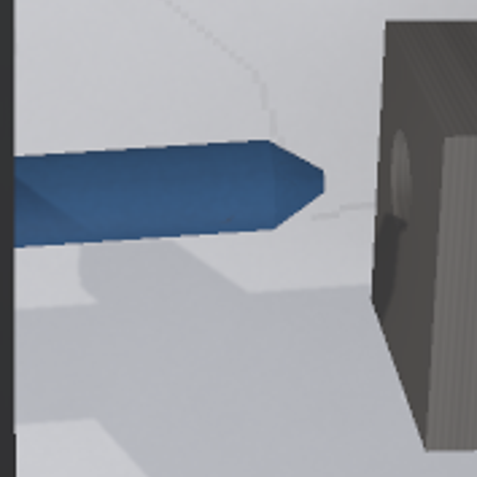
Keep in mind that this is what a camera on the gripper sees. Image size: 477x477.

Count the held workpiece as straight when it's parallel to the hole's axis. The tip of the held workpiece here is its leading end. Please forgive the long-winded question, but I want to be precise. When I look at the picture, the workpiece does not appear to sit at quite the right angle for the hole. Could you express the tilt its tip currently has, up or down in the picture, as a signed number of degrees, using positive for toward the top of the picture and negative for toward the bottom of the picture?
+2.9°
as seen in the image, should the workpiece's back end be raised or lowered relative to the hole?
it should be raised.
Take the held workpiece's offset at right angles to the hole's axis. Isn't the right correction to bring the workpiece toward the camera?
No
